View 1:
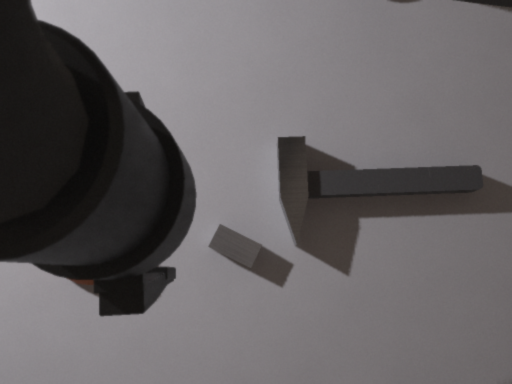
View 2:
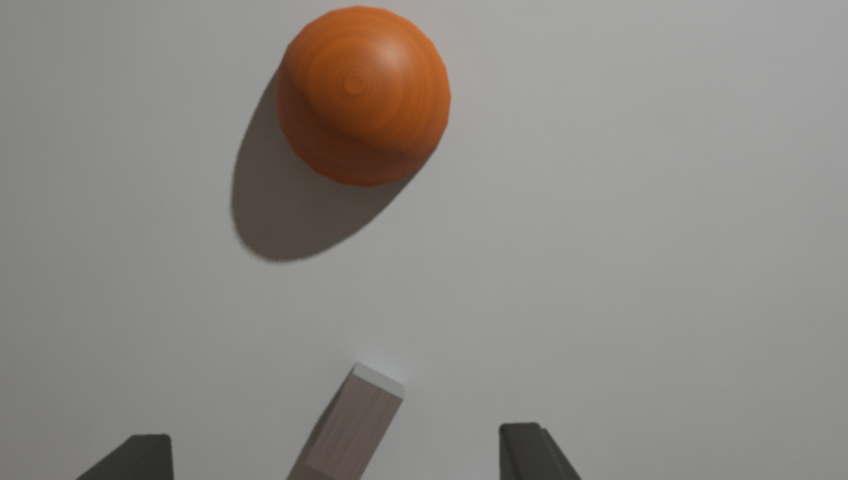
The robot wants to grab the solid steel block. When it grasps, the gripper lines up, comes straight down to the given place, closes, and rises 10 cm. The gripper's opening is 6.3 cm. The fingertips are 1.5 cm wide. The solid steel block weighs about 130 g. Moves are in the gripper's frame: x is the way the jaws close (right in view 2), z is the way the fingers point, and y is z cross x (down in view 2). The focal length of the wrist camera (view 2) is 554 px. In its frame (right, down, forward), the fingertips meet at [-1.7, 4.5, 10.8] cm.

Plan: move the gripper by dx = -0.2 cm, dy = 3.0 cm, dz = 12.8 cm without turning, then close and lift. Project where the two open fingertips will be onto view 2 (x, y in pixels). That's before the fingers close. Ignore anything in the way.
[304, 387] and [451, 383]

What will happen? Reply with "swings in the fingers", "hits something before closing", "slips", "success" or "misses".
success

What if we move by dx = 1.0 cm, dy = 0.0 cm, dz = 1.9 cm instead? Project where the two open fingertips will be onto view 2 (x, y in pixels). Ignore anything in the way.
[255, 432] and [531, 424]

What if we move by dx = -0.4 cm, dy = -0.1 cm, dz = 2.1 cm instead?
[199, 424] and [470, 415]

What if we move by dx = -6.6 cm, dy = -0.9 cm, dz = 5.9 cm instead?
[35, 353] and [247, 346]
